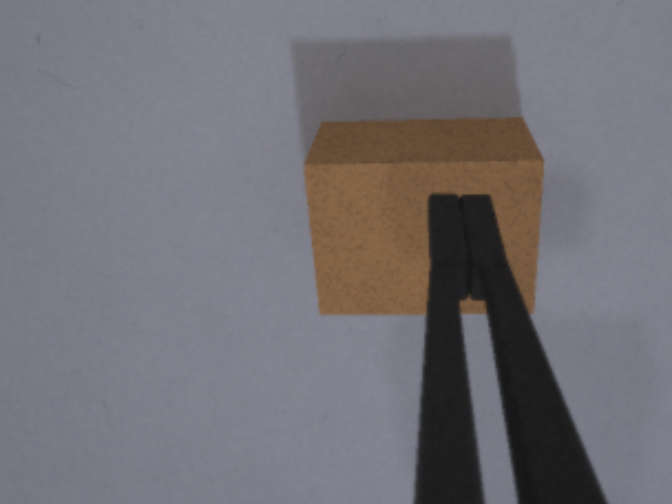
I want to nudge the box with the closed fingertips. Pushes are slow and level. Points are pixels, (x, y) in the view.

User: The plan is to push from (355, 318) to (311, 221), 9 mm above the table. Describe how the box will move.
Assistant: It slides, and turns clockwise by about 25° (seen from above).
